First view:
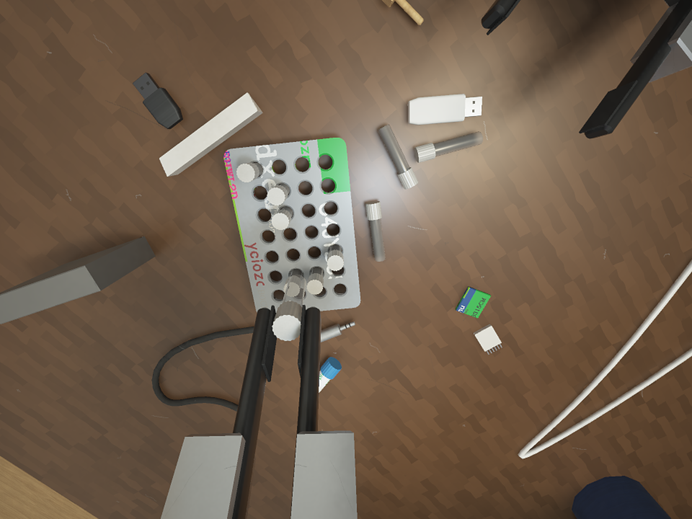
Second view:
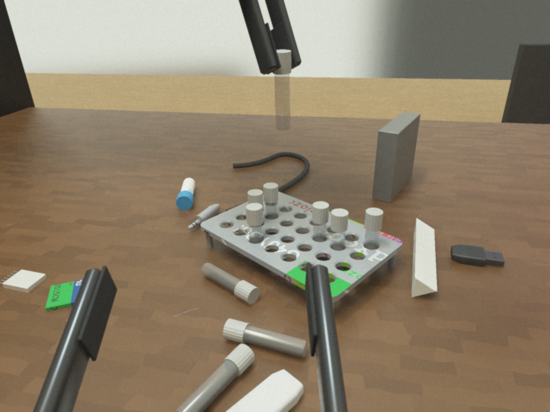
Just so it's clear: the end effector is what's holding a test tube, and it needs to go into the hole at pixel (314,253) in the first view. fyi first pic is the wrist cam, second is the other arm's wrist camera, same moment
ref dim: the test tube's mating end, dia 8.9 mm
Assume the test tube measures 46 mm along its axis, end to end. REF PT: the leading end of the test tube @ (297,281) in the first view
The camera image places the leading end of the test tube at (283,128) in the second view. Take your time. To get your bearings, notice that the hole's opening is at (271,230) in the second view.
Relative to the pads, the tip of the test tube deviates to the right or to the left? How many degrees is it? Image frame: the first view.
left, 2°
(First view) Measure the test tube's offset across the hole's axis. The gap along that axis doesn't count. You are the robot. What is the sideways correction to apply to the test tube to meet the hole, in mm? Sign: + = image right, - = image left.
+5.8 mm
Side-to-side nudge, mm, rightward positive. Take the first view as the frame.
5.8 mm
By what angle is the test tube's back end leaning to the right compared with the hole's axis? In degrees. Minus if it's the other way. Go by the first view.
+1
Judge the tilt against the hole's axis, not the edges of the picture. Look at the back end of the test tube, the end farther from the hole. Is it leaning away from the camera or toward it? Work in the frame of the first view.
Toward it
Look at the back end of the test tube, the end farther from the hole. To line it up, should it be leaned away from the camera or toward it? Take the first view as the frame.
Away
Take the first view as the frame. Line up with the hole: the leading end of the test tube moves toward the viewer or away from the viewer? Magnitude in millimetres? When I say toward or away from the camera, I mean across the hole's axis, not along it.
away, 9.5 mm
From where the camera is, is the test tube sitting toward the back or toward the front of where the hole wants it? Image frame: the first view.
front
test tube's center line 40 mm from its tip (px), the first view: (288,320)
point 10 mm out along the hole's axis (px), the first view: (313,257)
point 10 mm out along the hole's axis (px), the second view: (271,218)
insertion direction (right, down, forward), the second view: [0.02, 0.89, 0.46]
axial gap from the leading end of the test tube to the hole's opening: 77.4 mm
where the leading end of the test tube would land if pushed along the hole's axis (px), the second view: (284,234)
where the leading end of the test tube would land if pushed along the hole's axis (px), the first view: (309,239)
